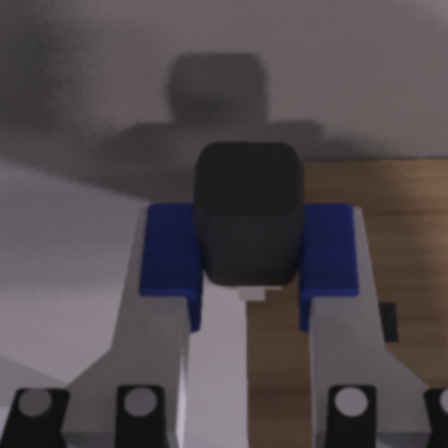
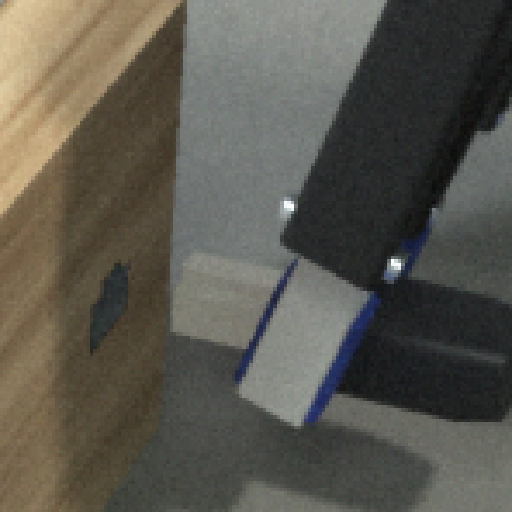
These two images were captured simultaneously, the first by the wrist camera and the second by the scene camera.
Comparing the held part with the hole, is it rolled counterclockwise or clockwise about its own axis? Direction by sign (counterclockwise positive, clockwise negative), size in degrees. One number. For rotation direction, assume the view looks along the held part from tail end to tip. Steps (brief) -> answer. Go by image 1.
Across its tip, its midline runs from [222, 273] to [281, 274]
Matched to the hole, that would run from [222, 274] to [281, 273]
So it's rolled about 1° clockwise
Final answer: -1

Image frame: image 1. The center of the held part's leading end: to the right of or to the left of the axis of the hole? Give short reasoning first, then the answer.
Tip at [252, 273], hole at [363, 322]
Gap along the axis ≈ 3.1 mm
Pushed straight in, it lands at [252, 279]
Its miss has a component of 116.2 px left
Scale that way ≈ 5.0 px/mm
Offset = 116.2 / 5.0 = 23.2 mm
Final answer: left

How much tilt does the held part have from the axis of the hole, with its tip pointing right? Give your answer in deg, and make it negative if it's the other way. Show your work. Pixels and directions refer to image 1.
Tip at [252, 273]
30 mm back along its center line: [250, 223]
If it were straight, that would be at [248, 215]
The difference has a component of 3.4 px right
At about 6.02 px/mm, that's 3.4 / 6.02 = 0.6 mm
Its tail end leans asin(0.6 / 30) = 1° that way, so its tip points left
Final answer: -1

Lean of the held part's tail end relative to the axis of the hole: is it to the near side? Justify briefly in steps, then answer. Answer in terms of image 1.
If it were straight, the held part would be seen about 19° from end-on
It's seen about 16° from end-on
Its tail end leans 19 - 16 = 3° to the near side, so its tip points to the far side
Final answer: yes

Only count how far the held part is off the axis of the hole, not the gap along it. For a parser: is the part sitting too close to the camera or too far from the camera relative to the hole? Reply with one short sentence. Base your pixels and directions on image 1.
It is too far from the camera.
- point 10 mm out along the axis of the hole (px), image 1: [369, 308]
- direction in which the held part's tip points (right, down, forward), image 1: [-0.01, 0.30, 0.95]
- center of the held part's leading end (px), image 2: [185, 292]
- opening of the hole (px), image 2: [109, 308]
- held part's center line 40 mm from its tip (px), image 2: [451, 353]
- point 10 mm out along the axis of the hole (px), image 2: [176, 327]
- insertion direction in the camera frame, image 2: [-0.92, -0.27, 0.29]
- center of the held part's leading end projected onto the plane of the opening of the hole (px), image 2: [165, 286]

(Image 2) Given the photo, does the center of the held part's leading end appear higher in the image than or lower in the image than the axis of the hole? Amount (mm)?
higher, 5.0 mm
